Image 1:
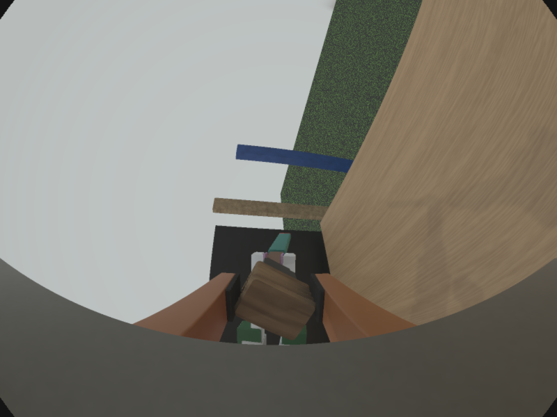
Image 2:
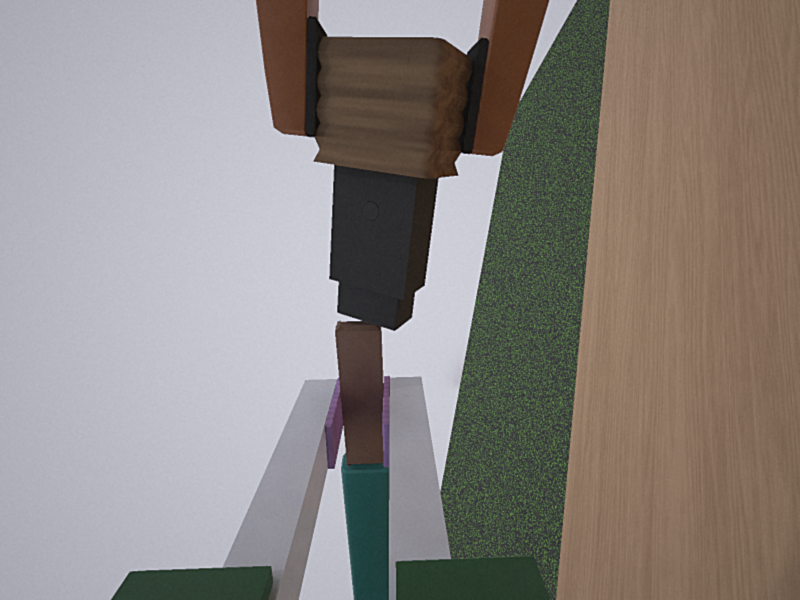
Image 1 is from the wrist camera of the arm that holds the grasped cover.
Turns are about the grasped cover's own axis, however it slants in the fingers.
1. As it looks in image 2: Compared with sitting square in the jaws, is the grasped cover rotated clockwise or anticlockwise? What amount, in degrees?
clockwise, 28 degrees
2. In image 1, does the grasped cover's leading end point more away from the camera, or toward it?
away
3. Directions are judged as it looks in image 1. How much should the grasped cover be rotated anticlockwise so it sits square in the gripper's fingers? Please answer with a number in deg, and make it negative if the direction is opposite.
28
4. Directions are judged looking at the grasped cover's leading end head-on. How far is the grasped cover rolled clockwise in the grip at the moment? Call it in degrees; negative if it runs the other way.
-28
